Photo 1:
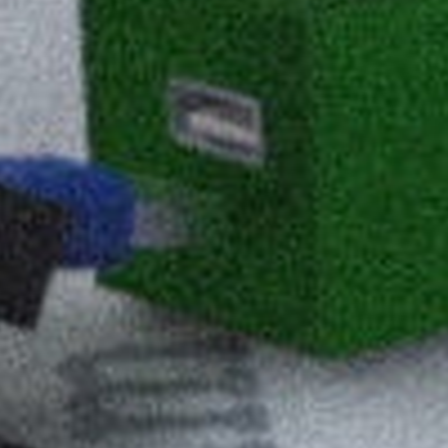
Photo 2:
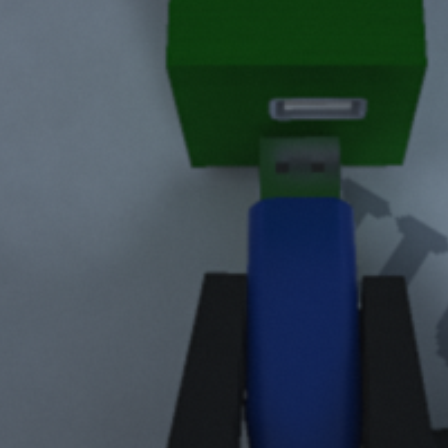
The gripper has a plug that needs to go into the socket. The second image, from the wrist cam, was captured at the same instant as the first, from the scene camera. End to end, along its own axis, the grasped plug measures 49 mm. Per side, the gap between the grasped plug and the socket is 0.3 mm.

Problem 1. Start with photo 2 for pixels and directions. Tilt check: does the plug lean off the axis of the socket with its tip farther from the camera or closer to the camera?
farther

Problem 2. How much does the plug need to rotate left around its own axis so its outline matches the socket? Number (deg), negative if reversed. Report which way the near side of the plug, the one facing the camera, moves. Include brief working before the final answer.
Across its tip, its midline runs from (259, 144) to (339, 144)
Matched to the socket, that would run from (259, 144) to (339, 144)
So it's rolled about 0°
Answer: 0

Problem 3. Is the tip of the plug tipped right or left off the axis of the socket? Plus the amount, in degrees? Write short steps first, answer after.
Tip at (299, 144)
30 mm back along its center line: (302, 327)
If it were straight, that would be at (301, 339)
The difference has a component of 1.9 px right
At about 7.3 px/mm, that's 1.9 / 7.3 = 0.3 mm
Its back end leans asin(0.3 / 30) = 1° that way, so its tip points left
Answer: left, 1°

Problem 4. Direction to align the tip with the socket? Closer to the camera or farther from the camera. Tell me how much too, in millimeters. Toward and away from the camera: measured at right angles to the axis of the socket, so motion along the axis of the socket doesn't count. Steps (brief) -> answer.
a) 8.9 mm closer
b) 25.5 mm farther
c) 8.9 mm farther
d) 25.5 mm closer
Photo 2: tip at (299, 144), socket at (318, 108)
Photo 1: tip at (190, 209), socket at (215, 120)
Let g be the gap along the axis, d the offset away from photo 2's camera, and s the offset to the right in photo 2
s ≈ -2.8 mm
In photo 2 it looks 5.3 mm out along the axis: 0.89 g + 0.46 d + 0.01 s = 5.3
In photo 1 it looks 7.6 mm across the axis (down is positive): 0.95 d + 0.3 s = 7.6
Solving: g = 1.4 mm, d = 8.9 mm
Answer: a
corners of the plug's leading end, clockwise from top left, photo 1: (152, 173), (232, 198), (228, 245), (148, 220)
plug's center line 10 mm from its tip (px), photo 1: (103, 211)
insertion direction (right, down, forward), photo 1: [0.64, -0.26, 0.72]
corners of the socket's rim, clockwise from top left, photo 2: (274, 100), (362, 100), (360, 116), (274, 117)
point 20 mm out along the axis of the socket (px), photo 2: (320, 240)
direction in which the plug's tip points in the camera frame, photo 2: [-0.03, -0.85, 0.53]
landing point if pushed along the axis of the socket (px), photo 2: (299, 136)
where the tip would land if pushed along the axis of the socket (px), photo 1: (202, 206)

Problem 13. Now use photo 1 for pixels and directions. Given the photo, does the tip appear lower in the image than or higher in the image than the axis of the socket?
lower

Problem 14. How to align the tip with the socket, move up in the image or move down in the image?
up
